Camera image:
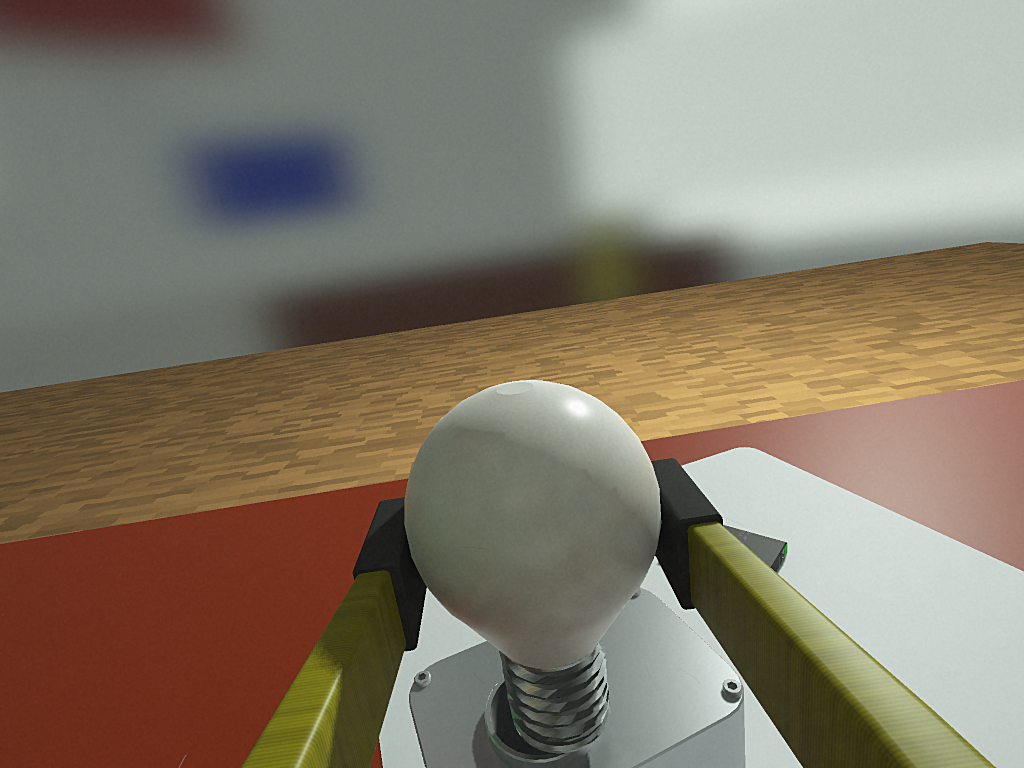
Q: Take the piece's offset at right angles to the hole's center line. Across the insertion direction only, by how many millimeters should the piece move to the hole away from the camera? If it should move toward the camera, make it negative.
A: +4.3 mm
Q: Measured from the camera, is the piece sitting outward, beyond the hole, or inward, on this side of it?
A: Inward
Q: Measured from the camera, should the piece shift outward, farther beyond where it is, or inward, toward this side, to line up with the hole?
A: Outward
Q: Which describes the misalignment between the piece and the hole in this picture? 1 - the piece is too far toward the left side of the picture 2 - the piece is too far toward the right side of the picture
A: 2
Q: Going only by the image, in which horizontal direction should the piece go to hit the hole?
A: Leftward
